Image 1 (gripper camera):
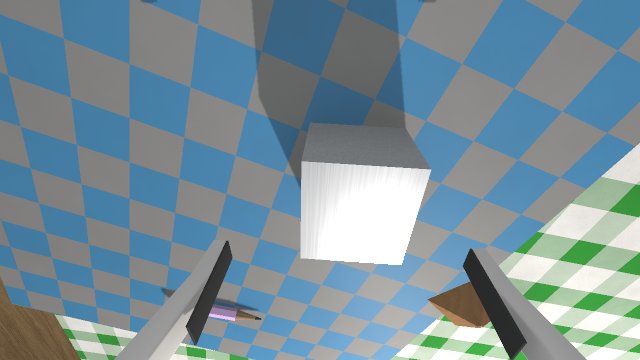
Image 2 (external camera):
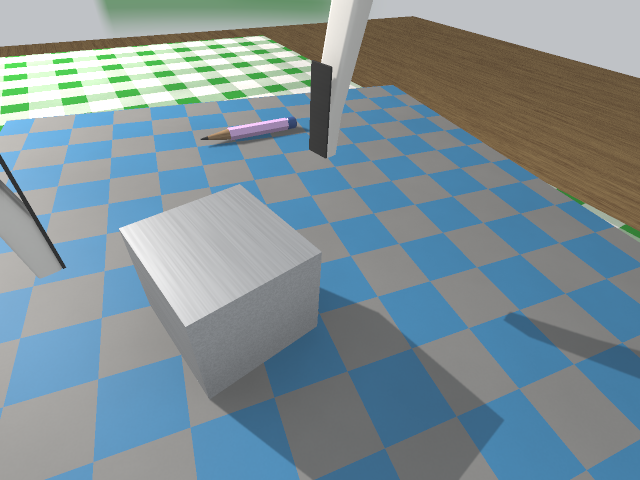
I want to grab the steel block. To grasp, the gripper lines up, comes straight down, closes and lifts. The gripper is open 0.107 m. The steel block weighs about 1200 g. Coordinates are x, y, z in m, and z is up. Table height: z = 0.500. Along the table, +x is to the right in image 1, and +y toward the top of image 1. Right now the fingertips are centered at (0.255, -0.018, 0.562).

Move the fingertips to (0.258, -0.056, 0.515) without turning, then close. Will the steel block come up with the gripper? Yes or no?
No
